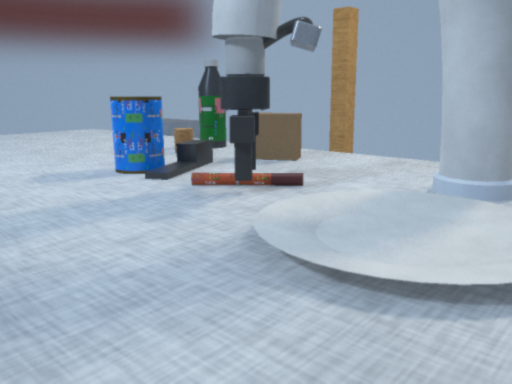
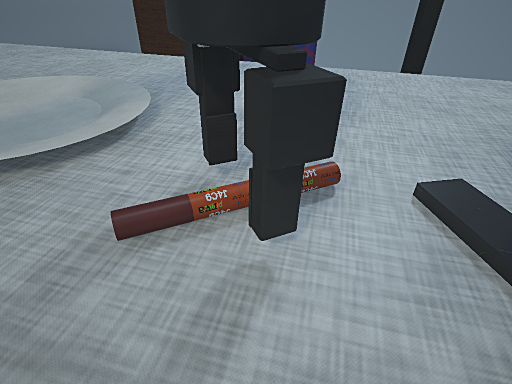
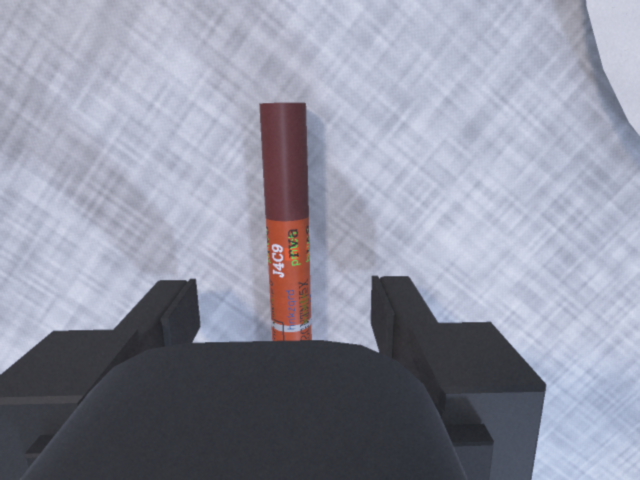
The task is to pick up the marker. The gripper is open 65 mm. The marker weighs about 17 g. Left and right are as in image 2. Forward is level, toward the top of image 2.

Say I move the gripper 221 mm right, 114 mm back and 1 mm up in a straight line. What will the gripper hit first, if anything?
The marker
